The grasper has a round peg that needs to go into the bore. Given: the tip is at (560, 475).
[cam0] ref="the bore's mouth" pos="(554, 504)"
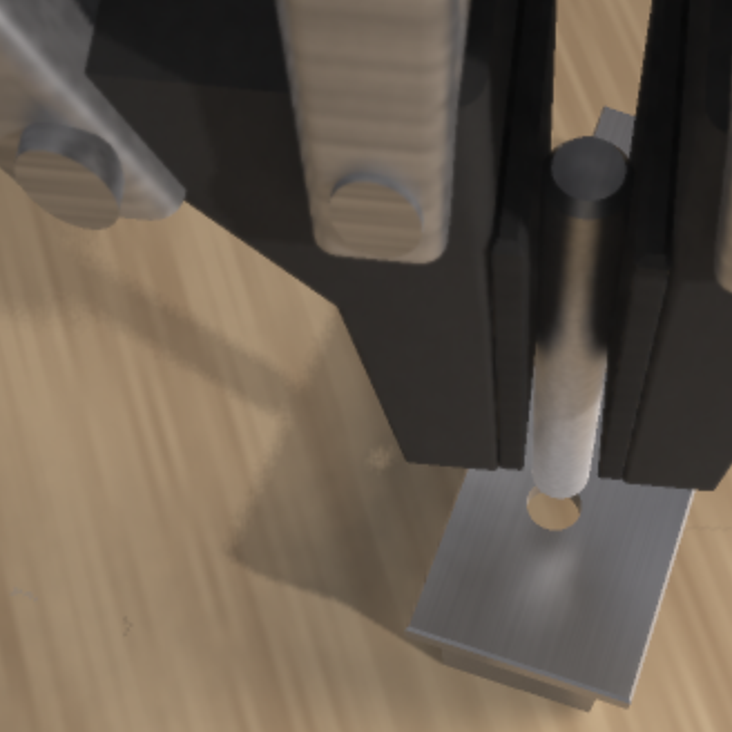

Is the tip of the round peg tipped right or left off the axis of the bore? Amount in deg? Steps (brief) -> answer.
Tip at (560, 475)
30 mm back along its center line: (579, 267)
If it were straight, that would be at (604, 252)
The difference has a component of 21.1 px left
At about 13.28 px/mm, that's 21.1 / 13.28 = 1.6 mm
Its back end leans asin(1.6 / 30) = 3° that way, so its tip points right
Final answer: right, 3 degrees
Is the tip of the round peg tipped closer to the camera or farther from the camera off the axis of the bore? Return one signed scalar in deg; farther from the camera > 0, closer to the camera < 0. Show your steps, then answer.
If it were straight, the round peg would be seen about 33° from end-on
It's seen about 29° from end-on
Its back end leans 33 - 29 = 4° closer to the camera, so its tip points farther from the camera
Final answer: 4
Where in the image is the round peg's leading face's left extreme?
(538, 471)
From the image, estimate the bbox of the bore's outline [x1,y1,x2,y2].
[526, 479, 581, 530]
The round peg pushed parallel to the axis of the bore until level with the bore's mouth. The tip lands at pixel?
(554, 505)
